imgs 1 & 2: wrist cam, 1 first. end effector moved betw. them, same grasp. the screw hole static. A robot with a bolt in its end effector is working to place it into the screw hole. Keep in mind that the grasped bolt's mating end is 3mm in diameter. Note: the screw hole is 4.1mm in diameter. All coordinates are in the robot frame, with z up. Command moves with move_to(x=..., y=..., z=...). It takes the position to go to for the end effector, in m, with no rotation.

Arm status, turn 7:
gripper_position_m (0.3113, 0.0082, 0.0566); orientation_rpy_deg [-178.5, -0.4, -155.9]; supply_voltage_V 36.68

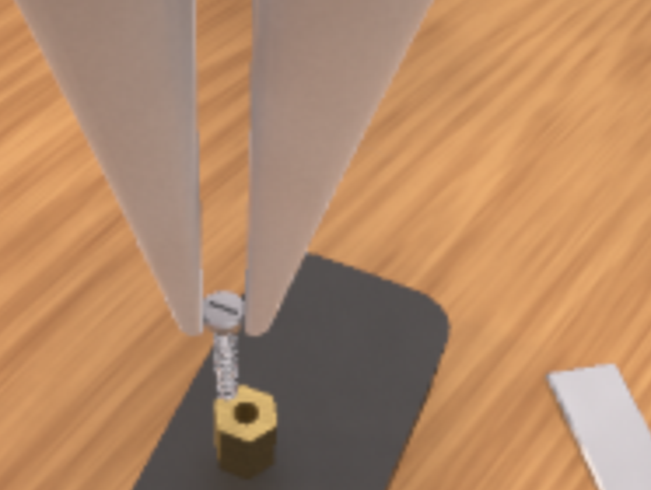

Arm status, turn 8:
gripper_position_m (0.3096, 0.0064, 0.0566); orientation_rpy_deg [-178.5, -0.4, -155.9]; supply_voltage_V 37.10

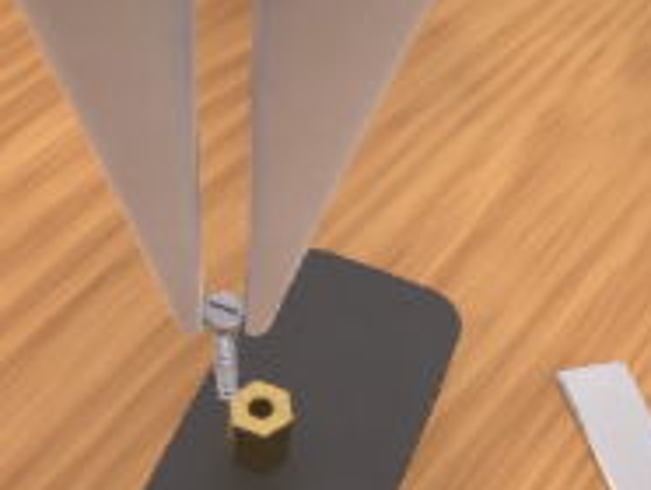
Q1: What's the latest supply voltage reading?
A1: 37.10 V
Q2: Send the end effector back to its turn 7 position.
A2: move_to(x=0.3113, y=0.0082, z=0.0566)
